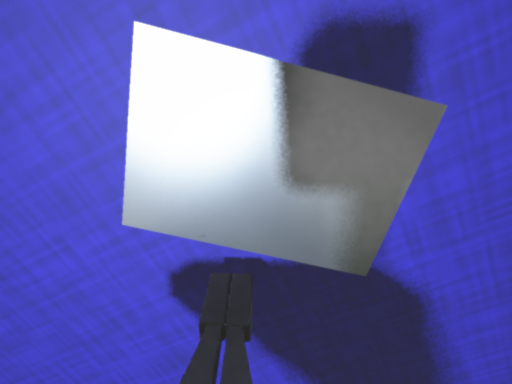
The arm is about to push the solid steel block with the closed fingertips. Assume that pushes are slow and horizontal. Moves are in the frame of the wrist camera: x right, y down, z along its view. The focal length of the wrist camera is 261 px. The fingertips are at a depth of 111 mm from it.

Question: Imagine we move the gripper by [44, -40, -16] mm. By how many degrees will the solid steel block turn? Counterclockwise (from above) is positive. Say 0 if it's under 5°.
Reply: 32
